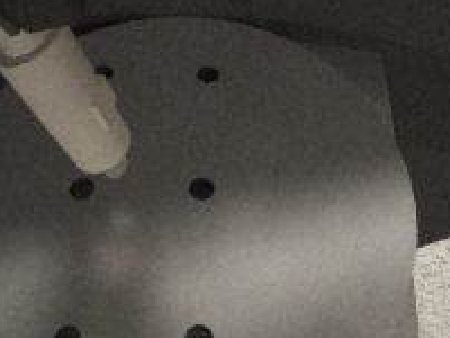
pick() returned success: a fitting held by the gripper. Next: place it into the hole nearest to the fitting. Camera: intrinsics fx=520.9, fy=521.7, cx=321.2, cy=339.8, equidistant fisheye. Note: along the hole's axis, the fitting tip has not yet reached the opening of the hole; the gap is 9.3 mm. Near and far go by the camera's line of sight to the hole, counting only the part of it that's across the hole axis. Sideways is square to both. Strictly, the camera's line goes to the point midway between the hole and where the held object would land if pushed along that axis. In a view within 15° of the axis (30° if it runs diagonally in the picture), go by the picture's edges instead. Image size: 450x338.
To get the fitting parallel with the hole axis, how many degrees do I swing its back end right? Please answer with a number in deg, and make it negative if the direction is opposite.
13
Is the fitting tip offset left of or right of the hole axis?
Right
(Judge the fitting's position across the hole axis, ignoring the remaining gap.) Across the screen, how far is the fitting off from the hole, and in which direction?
9 mm to the right
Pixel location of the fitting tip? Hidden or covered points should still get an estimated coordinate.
(116, 167)
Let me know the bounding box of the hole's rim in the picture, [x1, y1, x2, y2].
[69, 177, 94, 200]
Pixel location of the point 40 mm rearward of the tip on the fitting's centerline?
(36, 51)
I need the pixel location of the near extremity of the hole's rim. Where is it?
(84, 199)
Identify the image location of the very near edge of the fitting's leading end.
(119, 177)
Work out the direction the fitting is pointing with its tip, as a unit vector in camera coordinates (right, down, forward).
[0.00, 0.19, 0.98]
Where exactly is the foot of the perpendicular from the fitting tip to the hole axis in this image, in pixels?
(74, 168)
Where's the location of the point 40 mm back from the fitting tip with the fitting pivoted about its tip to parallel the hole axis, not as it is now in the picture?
(93, 38)
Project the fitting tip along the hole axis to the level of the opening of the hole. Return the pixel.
(121, 187)
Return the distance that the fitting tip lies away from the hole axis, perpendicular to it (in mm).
10 mm
